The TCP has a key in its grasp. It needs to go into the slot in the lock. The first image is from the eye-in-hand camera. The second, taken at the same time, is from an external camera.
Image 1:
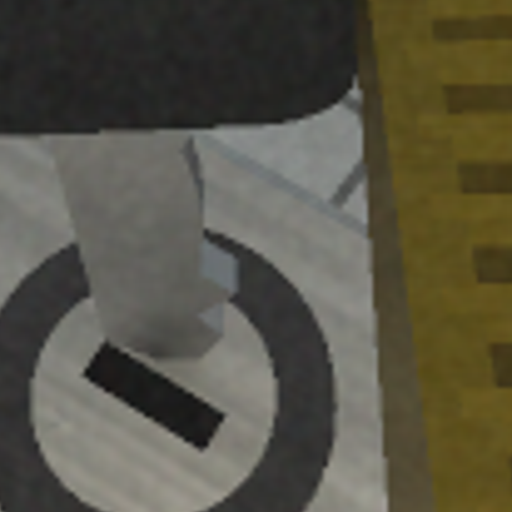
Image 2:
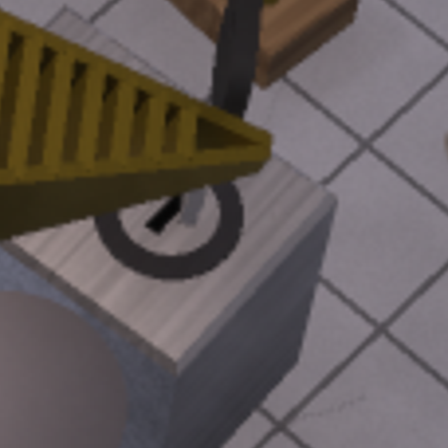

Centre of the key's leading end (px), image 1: [179, 342]
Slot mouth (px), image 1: [153, 395]
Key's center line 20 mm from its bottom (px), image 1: [143, 173]
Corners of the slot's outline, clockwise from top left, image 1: [104, 339], [226, 415], [203, 453], [80, 376]
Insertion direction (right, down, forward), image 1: [0.04, 0.59, 0.81]
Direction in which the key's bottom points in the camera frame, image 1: [0.09, 0.64, 0.76]
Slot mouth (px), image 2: [169, 211]
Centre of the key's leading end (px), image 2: [187, 218]
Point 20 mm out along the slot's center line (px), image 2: [181, 135]
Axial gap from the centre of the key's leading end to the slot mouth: 1.3 mm
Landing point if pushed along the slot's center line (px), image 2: [186, 223]
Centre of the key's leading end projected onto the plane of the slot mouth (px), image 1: [180, 350]
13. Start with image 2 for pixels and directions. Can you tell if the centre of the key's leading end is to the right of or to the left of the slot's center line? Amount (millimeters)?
Right, 2.6 mm
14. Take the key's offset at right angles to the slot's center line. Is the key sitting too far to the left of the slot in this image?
No
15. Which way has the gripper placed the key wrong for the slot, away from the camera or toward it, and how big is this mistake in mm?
Toward the camera, 1.4 mm.
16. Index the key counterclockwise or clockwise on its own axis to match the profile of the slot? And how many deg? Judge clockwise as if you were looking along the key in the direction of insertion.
Clockwise, 32.4°
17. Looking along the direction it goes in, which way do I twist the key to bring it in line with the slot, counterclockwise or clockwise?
Twist it 32.4° clockwise.
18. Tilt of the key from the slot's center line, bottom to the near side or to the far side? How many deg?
Near side, 3.3°
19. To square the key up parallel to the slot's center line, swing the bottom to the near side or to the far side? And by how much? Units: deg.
Far side, 3.3°
